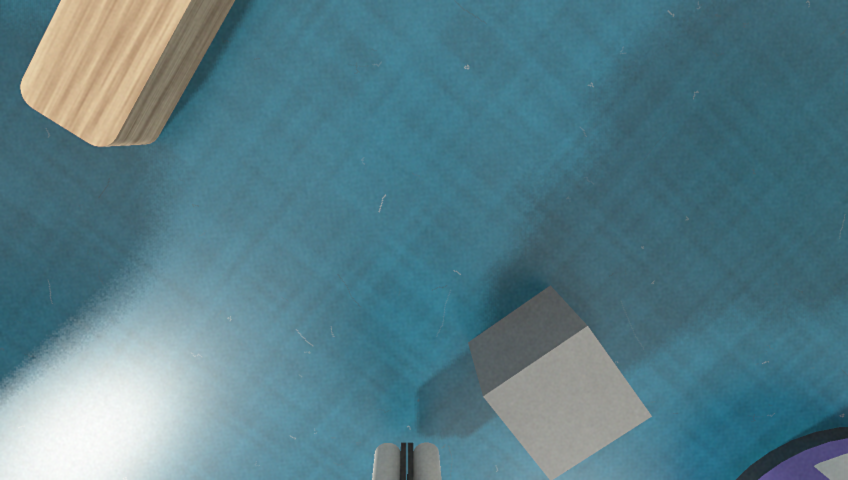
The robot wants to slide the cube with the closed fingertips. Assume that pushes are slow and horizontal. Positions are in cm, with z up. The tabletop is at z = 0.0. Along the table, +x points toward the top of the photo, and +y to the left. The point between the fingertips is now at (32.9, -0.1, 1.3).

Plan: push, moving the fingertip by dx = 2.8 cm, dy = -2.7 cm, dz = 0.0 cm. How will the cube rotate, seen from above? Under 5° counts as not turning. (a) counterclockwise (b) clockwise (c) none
b

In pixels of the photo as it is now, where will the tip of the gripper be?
(507, 377)
